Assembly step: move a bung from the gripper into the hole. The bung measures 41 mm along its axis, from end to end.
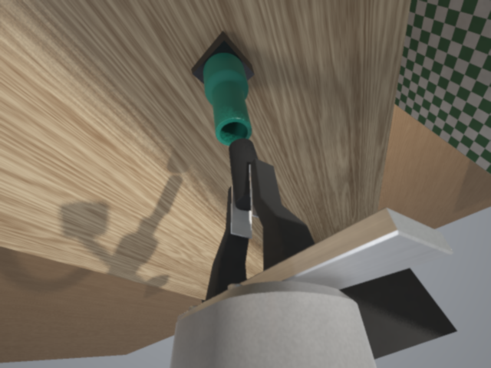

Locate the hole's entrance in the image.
[233, 133]
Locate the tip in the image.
[241, 147]
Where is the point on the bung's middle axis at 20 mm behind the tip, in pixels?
[246, 172]
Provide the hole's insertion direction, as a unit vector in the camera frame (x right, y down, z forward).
[-0.14, -0.81, 0.57]
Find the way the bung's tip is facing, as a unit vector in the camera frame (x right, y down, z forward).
[-0.16, -0.81, 0.56]
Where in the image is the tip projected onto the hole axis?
[236, 145]
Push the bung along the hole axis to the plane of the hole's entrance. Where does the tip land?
[238, 135]
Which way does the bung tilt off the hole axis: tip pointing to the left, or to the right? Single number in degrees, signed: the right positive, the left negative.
-1
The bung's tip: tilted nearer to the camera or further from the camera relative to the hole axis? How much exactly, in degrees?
1 degree nearer
